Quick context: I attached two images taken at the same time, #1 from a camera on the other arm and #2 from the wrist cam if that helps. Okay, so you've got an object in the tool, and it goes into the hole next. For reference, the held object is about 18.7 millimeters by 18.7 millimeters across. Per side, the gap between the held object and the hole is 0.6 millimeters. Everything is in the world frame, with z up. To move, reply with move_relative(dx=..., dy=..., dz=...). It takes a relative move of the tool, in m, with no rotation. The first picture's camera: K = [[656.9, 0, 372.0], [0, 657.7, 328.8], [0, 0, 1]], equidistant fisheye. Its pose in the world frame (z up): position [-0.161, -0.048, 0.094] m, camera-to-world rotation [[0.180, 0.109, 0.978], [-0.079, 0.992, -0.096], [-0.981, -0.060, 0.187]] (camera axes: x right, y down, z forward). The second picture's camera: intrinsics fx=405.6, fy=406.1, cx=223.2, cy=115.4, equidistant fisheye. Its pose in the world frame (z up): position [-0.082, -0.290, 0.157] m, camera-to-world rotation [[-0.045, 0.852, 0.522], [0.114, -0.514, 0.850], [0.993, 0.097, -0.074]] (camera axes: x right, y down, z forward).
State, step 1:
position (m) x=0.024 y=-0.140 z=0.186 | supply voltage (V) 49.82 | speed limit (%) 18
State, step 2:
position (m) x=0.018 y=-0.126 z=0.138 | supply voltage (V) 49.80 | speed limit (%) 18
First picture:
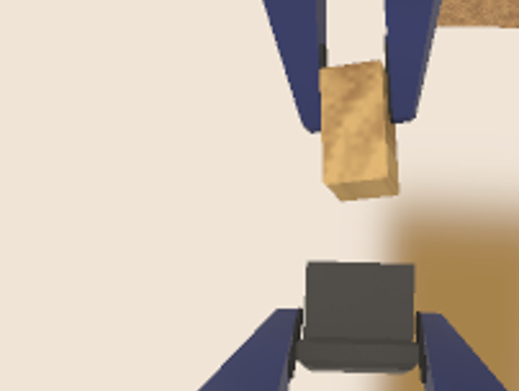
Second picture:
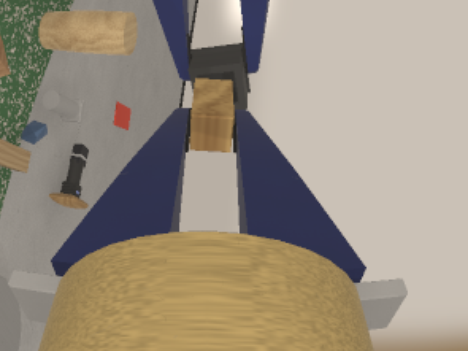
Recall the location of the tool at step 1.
x=0.024 y=-0.140 z=0.186
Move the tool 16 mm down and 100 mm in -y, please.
move_relative(dx=0.000, dy=-0.100, dz=-0.016)
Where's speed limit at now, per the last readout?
18%
